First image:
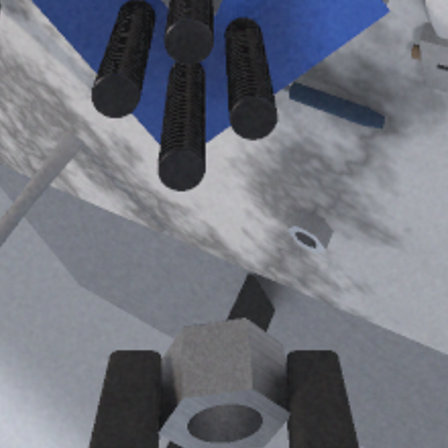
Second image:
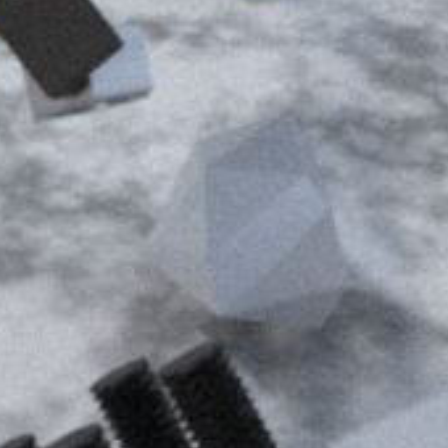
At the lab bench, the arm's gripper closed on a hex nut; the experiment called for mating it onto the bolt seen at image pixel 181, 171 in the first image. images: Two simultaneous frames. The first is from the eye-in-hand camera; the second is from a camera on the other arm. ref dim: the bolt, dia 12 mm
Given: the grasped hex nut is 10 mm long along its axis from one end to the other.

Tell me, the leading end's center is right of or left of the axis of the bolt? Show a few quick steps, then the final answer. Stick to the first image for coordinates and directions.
Leading end at (221, 351), bolt at (181, 171)
Gap along the axis ≈ 41.2 mm
Pushed straight on, it lands at (217, 188)
Its miss has a component of 37.0 px right
Scale that way ≈ 4.09 px/mm
Offset = 37.0 / 4.09 = 9.0 mm
Final answer: Right
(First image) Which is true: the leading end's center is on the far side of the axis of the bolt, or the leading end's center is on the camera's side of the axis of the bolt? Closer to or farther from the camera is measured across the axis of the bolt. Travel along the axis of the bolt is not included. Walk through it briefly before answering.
The first image: leading end at (221, 351), bolt at (181, 171)
The second image: leading end at (92, 107), bolt at (188, 357)
Let g be the gap along the axis, d the offset away from the first image's camera, and s the offset to the right in the first image
s ≈ 9.0 mm
In the first image it looks 28.2 mm out along the axis: 0.6 g + 0.8 d - 0.04 s = 28.2
In the second image it looks 42.1 mm out along the axis: 0.98 g - 0.02 d + 0.18 s = 42.1
Solving: g = 41.4 mm, d = 4.6 mm
Final answer: Far side
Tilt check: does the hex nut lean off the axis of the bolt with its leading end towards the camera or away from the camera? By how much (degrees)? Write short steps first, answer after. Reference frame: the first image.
Leading end at (221, 351)
10 mm back along its center line: (225, 422)
If it were straight, that would be at (222, 411)
The difference has a component of 13.4 px away from the camera
At about 5.09 px/mm, that's 13.4 / 5.09 = 2.6 mm
Its back end leans asin(2.6 / 10) = 15° that way, so its leading end points towards the camera
Final answer: 15 deg towards
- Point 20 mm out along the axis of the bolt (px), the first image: (177, 235)
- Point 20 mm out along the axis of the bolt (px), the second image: (126, 243)
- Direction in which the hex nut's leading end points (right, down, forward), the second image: [0.22, 0.97, 0.06]
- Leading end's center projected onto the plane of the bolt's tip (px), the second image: (213, 333)
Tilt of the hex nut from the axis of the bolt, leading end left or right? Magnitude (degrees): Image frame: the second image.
15 deg left
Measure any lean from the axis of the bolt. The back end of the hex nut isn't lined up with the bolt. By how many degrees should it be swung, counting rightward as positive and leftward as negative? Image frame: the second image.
-15°
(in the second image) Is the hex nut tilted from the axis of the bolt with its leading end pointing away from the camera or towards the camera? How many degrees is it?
1 deg towards
